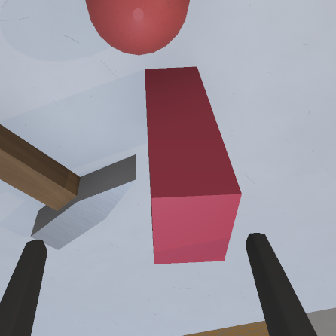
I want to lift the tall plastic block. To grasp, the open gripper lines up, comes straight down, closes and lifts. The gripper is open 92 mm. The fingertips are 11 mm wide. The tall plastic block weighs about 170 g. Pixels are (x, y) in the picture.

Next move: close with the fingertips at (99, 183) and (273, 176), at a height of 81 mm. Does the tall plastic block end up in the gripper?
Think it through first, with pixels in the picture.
Way in: clear.
The fingers overlap it by 35 mm from their tips.
Width at the pads: 34 mm
Once gripped, the pads press on it head-on.
Weight: about 170 g
Center of mass: (178, 151), 3 mm horizontally from the middle of where it's gripped
The pads can hold that.
Answer: Yes.
